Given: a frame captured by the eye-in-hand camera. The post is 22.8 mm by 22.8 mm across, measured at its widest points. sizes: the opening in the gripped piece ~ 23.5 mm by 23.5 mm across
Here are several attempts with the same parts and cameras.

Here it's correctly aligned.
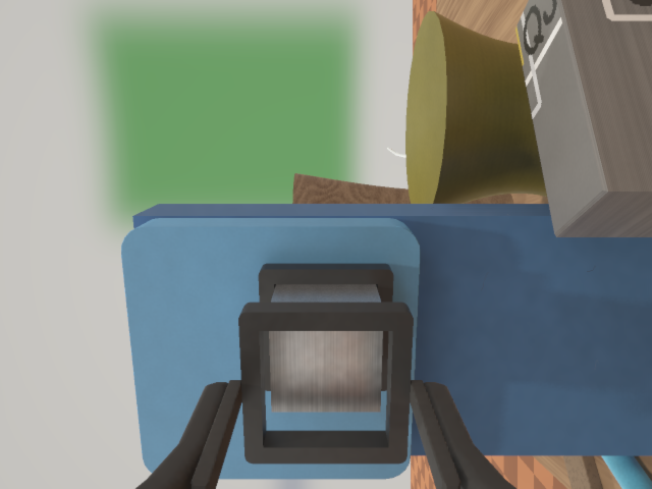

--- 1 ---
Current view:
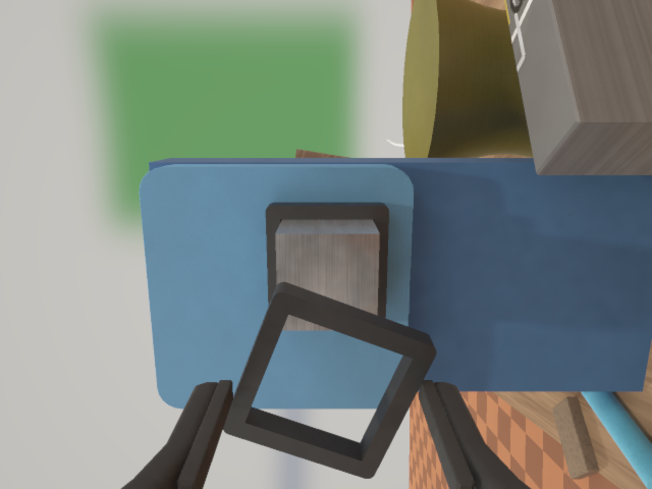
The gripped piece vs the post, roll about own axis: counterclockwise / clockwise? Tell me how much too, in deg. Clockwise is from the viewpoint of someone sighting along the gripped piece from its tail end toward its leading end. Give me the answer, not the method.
Clockwise, 21.5°

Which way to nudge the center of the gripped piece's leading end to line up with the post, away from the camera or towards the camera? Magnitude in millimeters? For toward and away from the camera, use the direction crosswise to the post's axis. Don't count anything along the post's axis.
Towards, 12.1 mm

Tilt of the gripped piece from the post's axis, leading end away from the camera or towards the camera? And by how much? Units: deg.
Towards, 2.8°
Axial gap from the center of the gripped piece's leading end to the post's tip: 19.3 mm

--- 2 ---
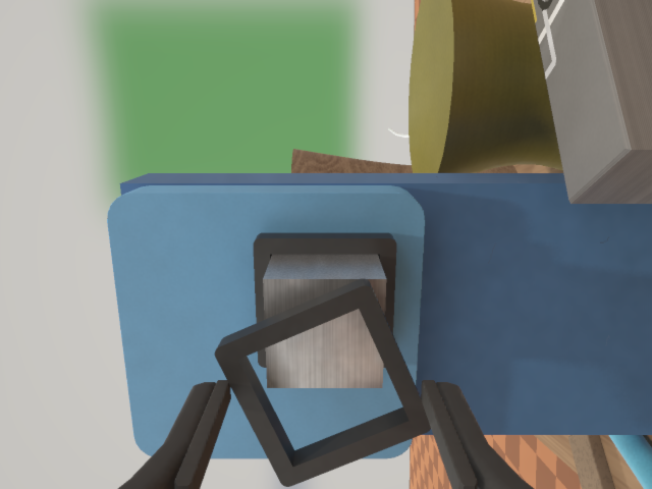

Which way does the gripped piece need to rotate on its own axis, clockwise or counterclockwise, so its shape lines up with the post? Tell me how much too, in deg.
Clockwise, 24.0°

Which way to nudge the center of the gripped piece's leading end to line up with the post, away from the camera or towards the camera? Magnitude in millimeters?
Towards, 7.9 mm

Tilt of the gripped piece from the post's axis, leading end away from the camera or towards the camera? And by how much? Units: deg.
Away, 4.8°
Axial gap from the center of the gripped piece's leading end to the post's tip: 1.7 mm

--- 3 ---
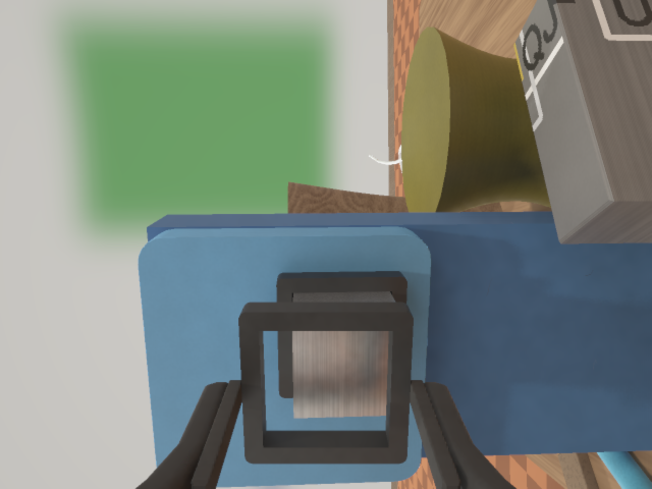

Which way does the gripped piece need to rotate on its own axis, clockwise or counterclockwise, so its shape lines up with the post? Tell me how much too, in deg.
0.0°

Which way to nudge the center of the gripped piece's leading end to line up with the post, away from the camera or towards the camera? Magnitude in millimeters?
Away, 3.1 mm

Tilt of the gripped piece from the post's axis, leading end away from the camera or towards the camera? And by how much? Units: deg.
Towards, 0.4°
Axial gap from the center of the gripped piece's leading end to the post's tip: 8.0 mm

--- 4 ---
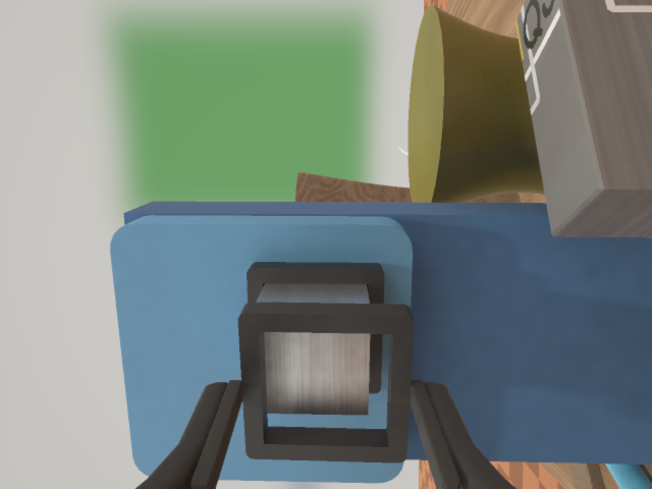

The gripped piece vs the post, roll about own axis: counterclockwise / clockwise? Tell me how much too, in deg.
0.0°

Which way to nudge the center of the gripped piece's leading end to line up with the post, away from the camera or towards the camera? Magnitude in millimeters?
Towards, 0.4 mm

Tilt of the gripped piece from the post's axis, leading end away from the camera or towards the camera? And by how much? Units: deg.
Towards, 3.3°
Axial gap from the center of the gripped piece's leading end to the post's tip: 3.6 mm

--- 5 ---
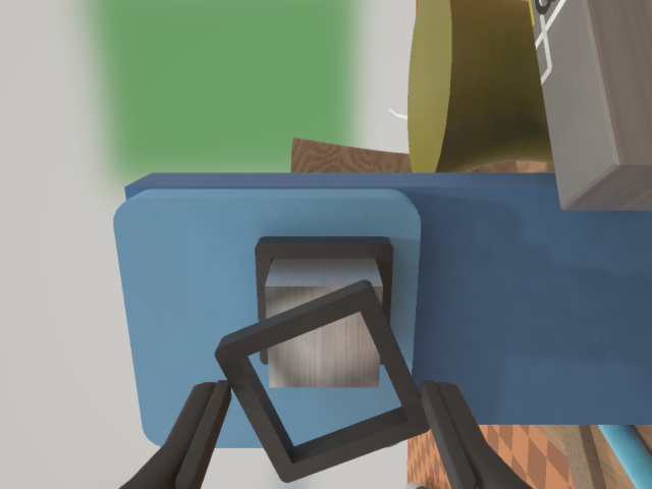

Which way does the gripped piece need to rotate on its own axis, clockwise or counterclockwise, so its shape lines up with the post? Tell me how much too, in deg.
Clockwise, 23.4°

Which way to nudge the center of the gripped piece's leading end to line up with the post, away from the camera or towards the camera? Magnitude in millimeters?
Towards, 4.8 mm

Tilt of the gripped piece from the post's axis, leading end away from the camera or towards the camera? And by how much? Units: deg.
Away, 4.2°
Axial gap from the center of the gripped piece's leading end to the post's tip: 5.9 mm
